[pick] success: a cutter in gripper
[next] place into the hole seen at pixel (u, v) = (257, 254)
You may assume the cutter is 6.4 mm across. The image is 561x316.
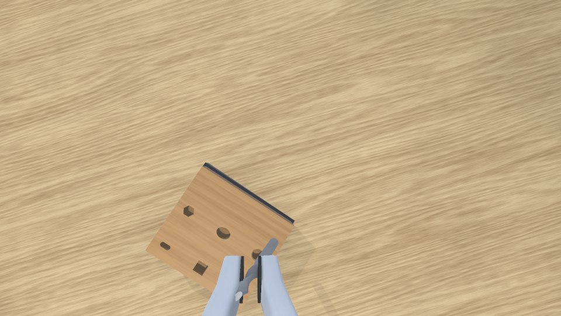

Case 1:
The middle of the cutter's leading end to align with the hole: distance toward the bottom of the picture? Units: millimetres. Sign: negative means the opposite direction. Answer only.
13
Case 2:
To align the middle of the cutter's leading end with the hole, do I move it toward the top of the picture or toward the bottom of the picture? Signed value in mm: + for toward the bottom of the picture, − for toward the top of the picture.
13
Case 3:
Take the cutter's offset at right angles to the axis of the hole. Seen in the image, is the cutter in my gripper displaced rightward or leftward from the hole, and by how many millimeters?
Rightward, 11 mm
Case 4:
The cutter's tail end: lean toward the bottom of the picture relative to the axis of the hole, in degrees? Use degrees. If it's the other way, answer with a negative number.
7
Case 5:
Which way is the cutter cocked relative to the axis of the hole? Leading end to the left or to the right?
right
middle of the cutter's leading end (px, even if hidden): (274, 242)
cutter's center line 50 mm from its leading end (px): (251, 275)
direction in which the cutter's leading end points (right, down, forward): [0.22, -0.08, 0.97]
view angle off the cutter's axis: 24 deg
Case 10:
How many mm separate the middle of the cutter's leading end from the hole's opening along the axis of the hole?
Can't tell exactly from this far: probably 11 to 35 mm. A closer look would settle it.
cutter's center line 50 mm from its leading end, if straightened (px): (281, 265)
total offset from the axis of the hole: 17 mm
